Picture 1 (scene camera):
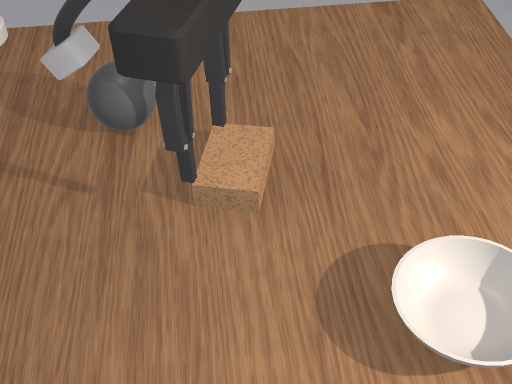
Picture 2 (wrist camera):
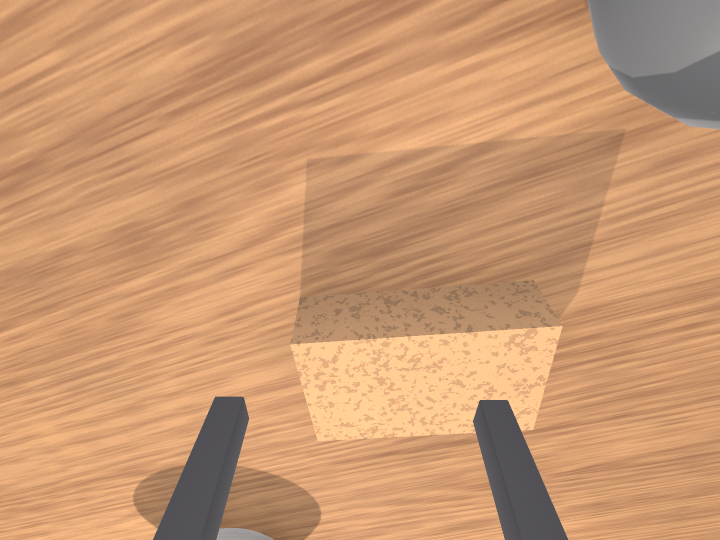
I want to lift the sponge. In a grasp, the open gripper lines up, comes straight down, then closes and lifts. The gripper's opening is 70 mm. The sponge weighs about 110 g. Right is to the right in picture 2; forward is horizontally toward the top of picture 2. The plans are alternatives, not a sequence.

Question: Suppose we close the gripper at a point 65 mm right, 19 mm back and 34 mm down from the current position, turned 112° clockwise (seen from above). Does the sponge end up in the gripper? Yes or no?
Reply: No

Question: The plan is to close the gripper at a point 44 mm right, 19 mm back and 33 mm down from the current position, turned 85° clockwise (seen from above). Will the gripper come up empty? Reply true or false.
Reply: false

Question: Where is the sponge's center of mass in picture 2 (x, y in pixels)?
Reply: (419, 365)

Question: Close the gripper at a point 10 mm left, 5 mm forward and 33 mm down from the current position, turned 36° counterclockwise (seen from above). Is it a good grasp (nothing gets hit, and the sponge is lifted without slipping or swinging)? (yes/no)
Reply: no

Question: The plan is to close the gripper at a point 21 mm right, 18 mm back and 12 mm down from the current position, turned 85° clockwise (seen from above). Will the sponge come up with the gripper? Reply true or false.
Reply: false

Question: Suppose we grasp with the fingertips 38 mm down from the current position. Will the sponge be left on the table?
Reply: Yes

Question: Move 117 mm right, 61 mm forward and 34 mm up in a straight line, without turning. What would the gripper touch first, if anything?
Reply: Nothing

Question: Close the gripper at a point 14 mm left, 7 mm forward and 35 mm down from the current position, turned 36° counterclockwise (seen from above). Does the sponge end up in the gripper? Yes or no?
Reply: No

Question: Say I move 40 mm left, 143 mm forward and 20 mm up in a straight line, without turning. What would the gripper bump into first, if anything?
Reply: Nothing

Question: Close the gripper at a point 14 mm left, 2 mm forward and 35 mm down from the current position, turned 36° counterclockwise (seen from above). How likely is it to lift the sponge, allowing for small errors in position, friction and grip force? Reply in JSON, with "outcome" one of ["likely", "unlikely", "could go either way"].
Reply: {"outcome": "unlikely"}

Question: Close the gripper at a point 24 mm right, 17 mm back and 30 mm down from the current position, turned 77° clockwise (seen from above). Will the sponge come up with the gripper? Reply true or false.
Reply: true

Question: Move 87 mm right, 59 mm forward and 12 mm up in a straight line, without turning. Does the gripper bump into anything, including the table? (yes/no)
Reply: no

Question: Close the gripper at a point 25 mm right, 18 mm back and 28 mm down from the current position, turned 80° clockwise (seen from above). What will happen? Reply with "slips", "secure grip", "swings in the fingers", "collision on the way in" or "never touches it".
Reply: secure grip

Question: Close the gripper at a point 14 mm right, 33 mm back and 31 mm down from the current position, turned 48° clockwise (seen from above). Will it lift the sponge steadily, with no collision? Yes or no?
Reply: No
